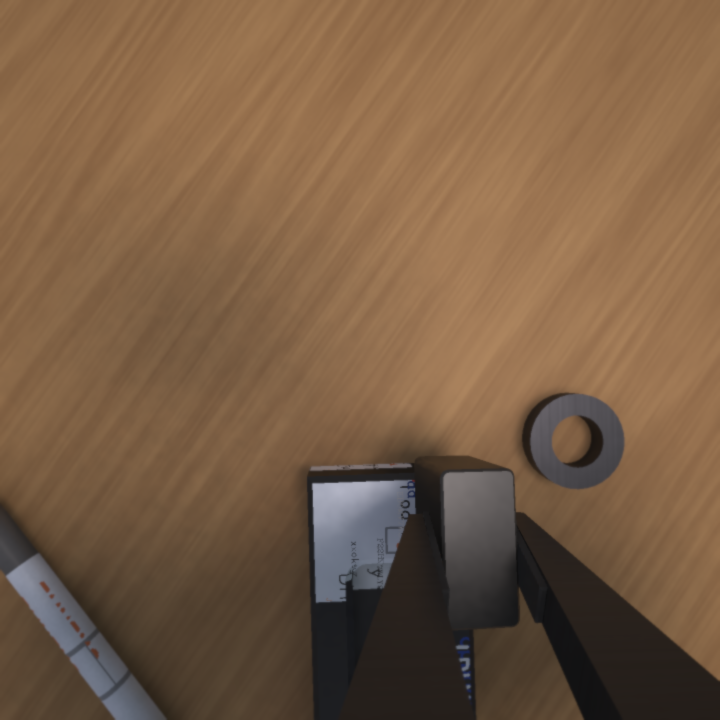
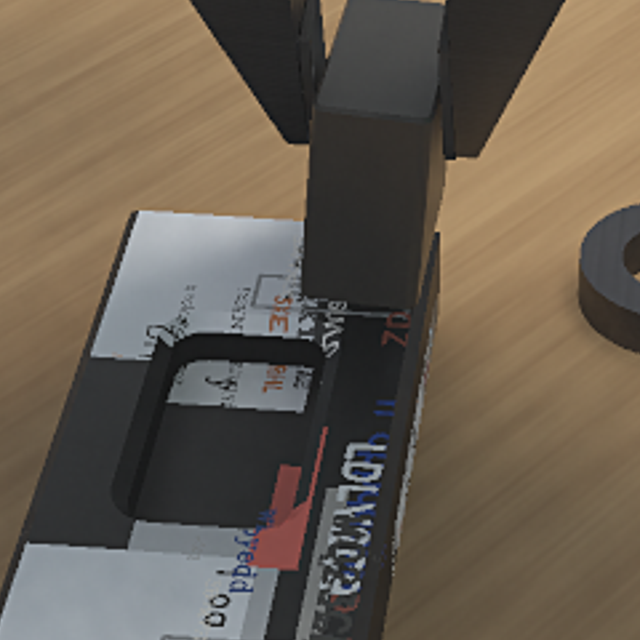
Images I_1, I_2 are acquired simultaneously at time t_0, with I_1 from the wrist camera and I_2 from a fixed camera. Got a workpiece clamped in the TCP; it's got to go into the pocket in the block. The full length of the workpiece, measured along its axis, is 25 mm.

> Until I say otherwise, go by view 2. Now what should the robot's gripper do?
Tilt the workpiece's rear end 4° left and 4° to the near side, pivoting on its leading end. Move the workpiece 16 mm left and 24 mm to the near side. Then push it straight in.
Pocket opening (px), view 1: [392, 634]
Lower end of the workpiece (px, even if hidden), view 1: [444, 517]
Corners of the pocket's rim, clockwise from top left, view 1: [352, 567], [428, 564], [432, 701], [356, 704]
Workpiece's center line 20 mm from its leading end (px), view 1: [472, 541]
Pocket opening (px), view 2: [230, 414]
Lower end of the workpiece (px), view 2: [374, 240]
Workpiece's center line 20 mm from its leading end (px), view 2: [386, 89]
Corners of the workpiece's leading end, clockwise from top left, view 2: [339, 174], [441, 187], [412, 311], [302, 297]
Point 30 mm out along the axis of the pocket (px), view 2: [222, 185]
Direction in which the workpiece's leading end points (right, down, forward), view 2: [-0.10, 0.90, 0.41]
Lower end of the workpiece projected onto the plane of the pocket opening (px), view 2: [374, 266]
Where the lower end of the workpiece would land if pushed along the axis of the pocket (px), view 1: [441, 512]
